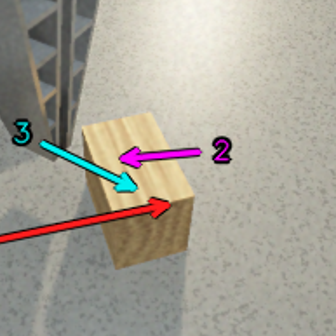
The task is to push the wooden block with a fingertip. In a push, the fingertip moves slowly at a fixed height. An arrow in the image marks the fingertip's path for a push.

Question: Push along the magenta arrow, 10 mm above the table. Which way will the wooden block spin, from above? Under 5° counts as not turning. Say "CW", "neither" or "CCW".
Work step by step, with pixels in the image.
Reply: The push goes from (198, 152) to (123, 158).
In the image, it goes mostly left.
The center of mass is at (133, 188). Projected to the push's height, it's at (133, 195).
The push's line passes above the center of mass.
Pushing left, above the center of mass, turns it counterclockwise.
Answer: CCW
